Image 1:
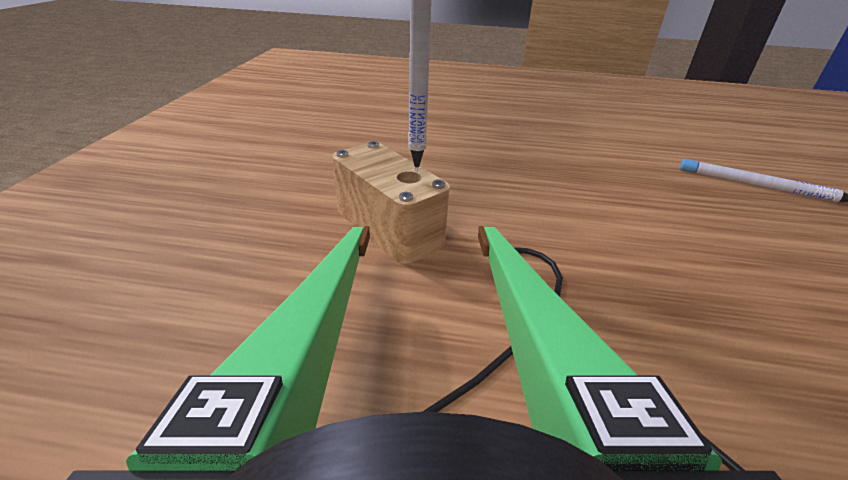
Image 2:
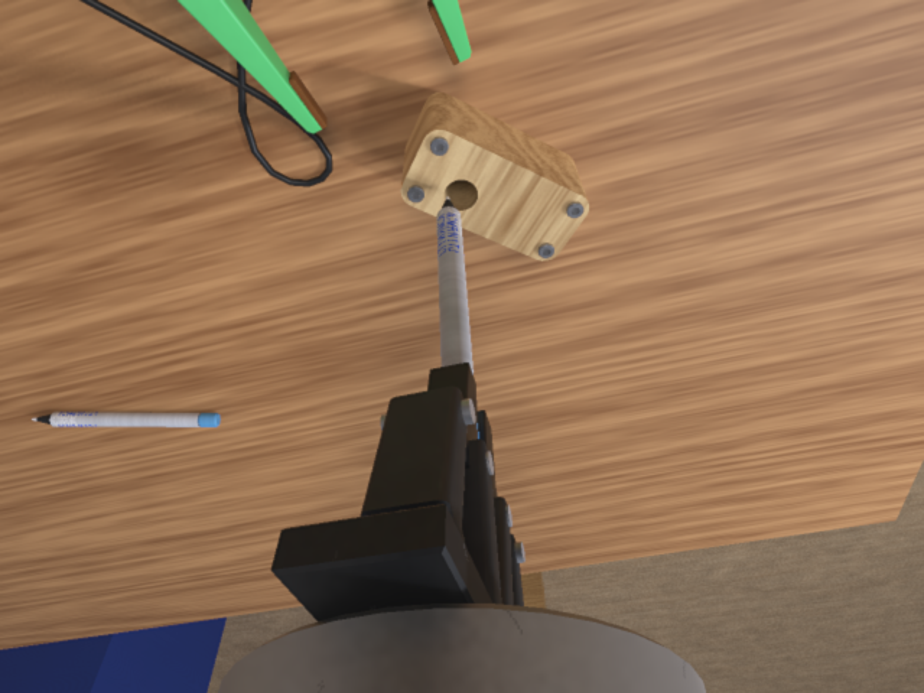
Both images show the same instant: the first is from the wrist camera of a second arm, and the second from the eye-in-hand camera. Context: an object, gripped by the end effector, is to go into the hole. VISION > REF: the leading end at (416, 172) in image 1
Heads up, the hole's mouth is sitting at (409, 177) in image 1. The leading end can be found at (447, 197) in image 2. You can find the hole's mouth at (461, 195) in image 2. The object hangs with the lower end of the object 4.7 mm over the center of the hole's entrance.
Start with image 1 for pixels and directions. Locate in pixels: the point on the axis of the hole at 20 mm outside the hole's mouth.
(409, 138)

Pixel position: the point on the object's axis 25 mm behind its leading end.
(418, 119)

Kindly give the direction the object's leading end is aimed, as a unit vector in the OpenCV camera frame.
[-0.03, 0.83, 0.55]

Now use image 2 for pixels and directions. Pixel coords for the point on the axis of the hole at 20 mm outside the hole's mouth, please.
(462, 225)

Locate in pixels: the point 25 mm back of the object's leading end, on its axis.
(449, 239)

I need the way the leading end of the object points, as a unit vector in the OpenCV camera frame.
[-0.05, -0.71, 0.70]

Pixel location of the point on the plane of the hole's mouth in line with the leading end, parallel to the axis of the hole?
(447, 190)

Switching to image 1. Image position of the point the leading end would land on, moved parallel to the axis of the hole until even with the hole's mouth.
(416, 181)

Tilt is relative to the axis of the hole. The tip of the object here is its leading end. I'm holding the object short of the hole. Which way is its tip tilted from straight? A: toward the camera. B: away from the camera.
A

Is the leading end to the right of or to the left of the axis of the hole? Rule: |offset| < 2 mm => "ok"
right

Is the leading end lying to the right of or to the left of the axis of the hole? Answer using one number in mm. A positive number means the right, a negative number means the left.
3.6

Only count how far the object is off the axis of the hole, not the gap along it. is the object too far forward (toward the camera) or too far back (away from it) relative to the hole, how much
too far forward, 3.7 mm

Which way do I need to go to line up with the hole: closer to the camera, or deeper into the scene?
Deeper into the scene.

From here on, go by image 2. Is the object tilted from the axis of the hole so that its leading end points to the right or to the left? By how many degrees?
1° left

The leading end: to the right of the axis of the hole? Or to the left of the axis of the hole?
left

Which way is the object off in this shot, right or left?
It's off to the left.

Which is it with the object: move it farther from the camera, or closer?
Move it farther from the camera, 1.9 mm.

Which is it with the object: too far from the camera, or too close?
Too close to the camera, 1.9 mm.
